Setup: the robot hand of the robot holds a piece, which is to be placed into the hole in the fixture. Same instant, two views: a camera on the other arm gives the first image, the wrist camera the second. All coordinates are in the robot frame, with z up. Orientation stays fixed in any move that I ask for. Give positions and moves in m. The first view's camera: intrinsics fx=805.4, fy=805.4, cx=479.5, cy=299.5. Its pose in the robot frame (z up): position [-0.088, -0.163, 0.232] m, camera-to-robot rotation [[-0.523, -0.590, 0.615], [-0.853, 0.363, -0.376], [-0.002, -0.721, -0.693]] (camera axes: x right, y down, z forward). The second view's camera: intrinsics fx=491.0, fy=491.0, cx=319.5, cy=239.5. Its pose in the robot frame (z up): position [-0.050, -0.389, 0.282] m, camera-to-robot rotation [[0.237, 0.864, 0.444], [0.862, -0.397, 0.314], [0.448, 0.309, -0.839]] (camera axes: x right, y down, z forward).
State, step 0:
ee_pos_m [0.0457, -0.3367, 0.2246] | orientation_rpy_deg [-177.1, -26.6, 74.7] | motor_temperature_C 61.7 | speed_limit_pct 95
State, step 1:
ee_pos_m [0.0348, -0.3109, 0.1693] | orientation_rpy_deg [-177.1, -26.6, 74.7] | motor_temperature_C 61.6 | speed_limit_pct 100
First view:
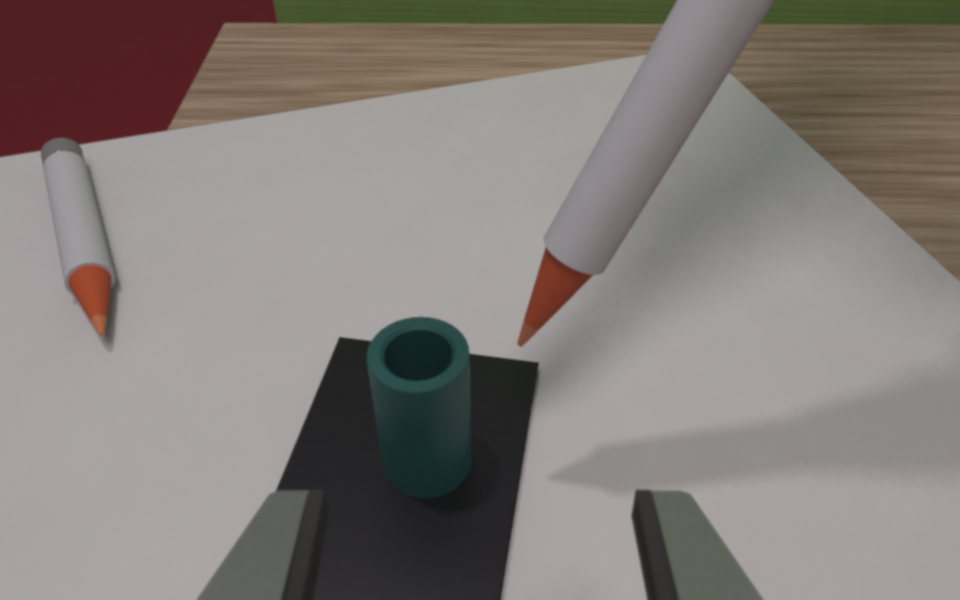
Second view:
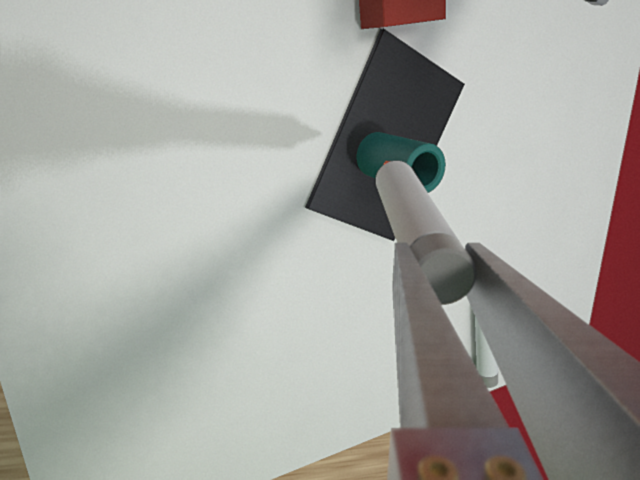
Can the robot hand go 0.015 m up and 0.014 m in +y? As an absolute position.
[0.0348, -0.2969, 0.1843]
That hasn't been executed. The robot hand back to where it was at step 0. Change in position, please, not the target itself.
[0.0109, -0.0258, 0.0553]
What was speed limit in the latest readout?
100%
